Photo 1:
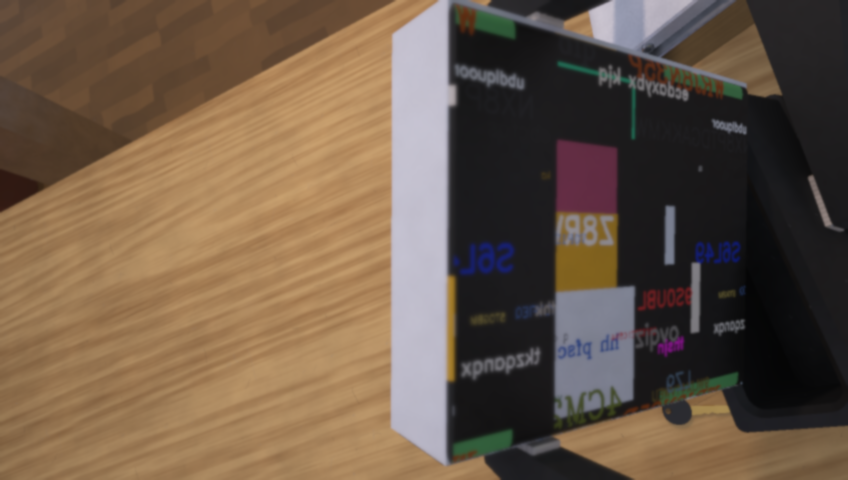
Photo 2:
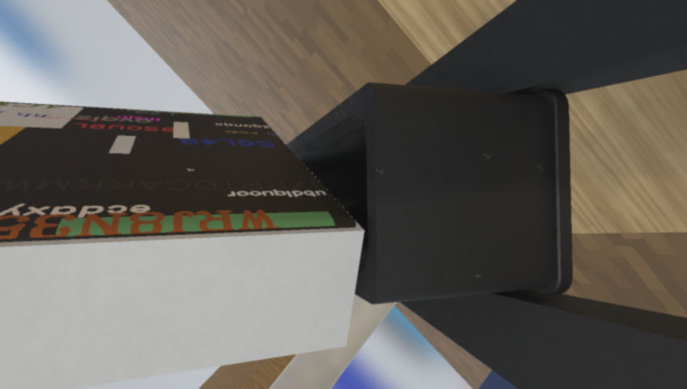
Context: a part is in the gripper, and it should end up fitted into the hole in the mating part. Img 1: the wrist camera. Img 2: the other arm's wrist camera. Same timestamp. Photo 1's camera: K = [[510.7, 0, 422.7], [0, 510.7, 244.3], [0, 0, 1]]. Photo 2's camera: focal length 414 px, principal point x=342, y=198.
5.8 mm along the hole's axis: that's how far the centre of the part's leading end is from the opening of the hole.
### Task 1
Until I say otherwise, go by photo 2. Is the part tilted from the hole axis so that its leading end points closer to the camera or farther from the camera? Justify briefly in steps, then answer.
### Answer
If it were straight, the part would be seen about 79° from end-on
It's seen about 76° from end-on
Its rear end leans 79 - 76 = 3° closer to the camera, so its leading end points farther from the camera
=> Farther

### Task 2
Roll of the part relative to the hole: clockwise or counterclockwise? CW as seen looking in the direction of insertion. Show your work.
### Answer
Across its leading end, its midline runs from x=287, y=233 to x=293, y=153
Matched to the hole, that would run from x=291, y=238 to x=289, y=151
So it's rolled about 22° clockwise
=> Clockwise

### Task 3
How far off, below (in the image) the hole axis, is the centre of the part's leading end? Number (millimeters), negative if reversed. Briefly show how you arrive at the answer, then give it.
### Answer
Leading end at x=290, y=194, hole at x=305, y=197
Gap along the axis ≈ 5.8 mm
Pushed straight in, it lands at x=312, y=194
Its miss has a component of 3.0 px up in the image
Scale that way ≈ 3.74 px/mm
Offset = 3.0 / 3.74 = 0.8 mm
=> -0.8

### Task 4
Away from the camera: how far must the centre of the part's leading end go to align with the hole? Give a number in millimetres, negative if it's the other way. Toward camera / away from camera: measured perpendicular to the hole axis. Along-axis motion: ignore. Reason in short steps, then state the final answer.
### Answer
Photo 2: leading end at x=290, y=194, hole at x=305, y=197
Photo 1: leading end at x=706, y=236, hole at x=729, y=259
Let g be the gap along the axis, d the offset away from photo 2's camera, and s the offset downward in photo 2
s ≈ -0.8 mm
In photo 2 it looks 3.8 mm out along the axis: 0.97 g + 0.22 d = 3.8
In photo 1 it looks -8.2 mm across the axis (down is positive): 0.98 d - 0.17 s = -8.2
Solving: g = 5.8 mm, d = -8.5 mm
=> 8.5
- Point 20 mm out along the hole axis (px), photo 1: x=693, y=265
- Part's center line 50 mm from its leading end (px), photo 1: x=595, y=235
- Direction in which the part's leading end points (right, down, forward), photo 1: [0.86, -0.01, 0.52]
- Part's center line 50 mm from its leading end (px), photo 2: x=56, y=197
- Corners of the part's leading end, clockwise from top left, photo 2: x=262, y=118, x=362, y=229, x=345, y=344, x=258, y=180
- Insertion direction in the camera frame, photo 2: [0.95, -0.01, 0.31]
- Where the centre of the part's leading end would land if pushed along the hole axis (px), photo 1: x=716, y=235
